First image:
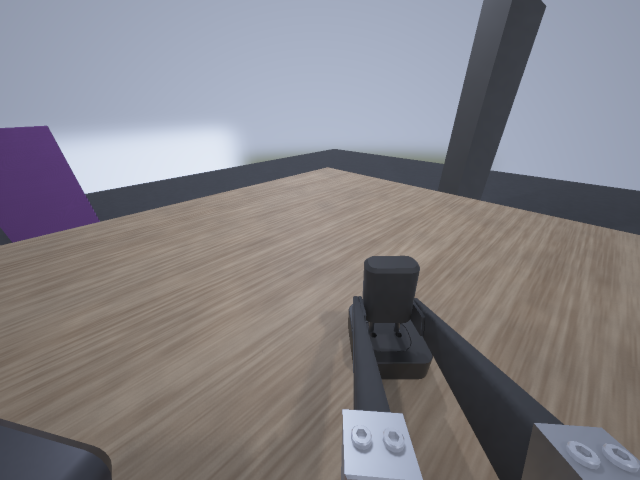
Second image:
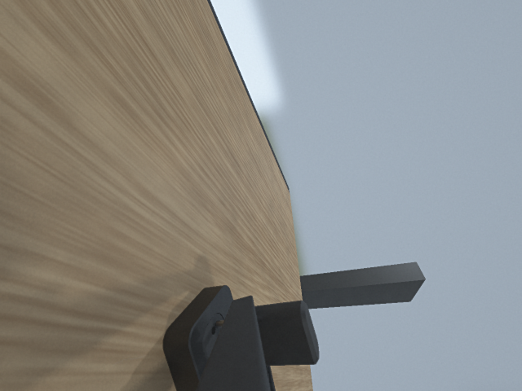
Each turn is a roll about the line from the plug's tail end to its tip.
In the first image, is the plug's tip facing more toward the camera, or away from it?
Away
